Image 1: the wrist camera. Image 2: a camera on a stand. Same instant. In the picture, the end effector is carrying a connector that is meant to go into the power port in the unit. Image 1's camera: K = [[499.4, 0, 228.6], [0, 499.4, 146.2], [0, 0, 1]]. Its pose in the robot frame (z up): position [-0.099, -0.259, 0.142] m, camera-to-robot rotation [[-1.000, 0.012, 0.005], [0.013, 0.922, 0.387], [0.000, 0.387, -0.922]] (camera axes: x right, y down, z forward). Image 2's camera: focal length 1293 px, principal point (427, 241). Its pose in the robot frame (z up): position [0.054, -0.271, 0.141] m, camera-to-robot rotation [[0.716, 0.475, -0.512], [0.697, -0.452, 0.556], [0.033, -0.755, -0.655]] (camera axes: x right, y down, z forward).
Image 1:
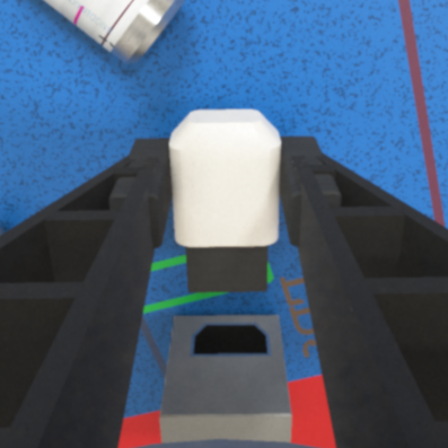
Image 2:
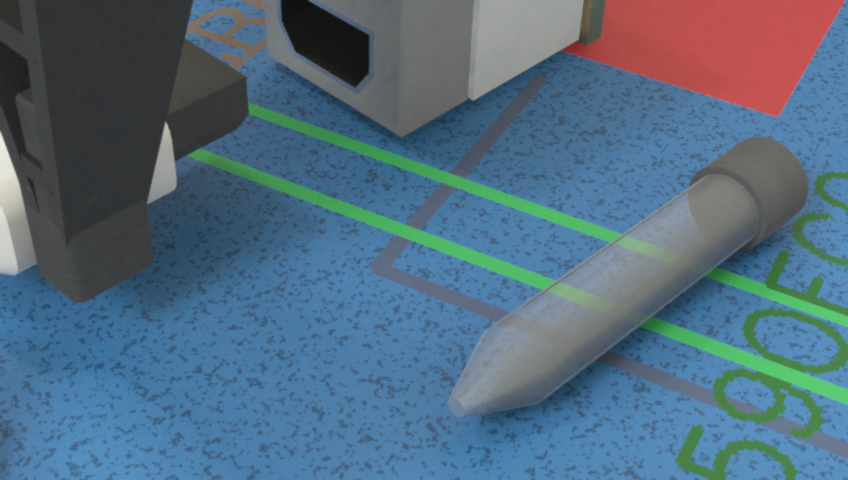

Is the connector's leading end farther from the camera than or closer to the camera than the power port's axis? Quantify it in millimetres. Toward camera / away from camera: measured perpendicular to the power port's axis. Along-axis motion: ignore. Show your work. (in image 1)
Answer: Image 1: tip at (227, 279), power port at (230, 338)
Image 2: tip at (205, 78), power port at (324, 39)
Let g be the gap along the axis, d the offset away from image 1's camera, and s the offset to the right in image 1
s ≈ -0.6 mm
In image 1 it looks 16.8 mm out along the axis: 0.72 g + 0.69 d = 16.8
In image 2 it looks -3.0 mm across the axis (down is positive): 0.77 d - 0.63 s = -3.0
Solving: g = 27.5 mm, d = -4.4 mm
Answer: closer, 4.4 mm
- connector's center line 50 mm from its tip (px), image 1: (224, 124)
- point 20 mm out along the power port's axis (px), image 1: (229, 290)
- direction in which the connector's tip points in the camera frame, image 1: [0.01, 0.92, 0.39]
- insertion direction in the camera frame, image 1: [0.01, 0.92, 0.39]
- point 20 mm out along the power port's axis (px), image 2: (239, 81)
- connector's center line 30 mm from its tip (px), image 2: (52, 152)
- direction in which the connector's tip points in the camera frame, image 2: [0.70, -0.45, 0.56]
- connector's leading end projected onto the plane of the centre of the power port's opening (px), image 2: (326, 20)
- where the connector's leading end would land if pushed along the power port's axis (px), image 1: (228, 348)
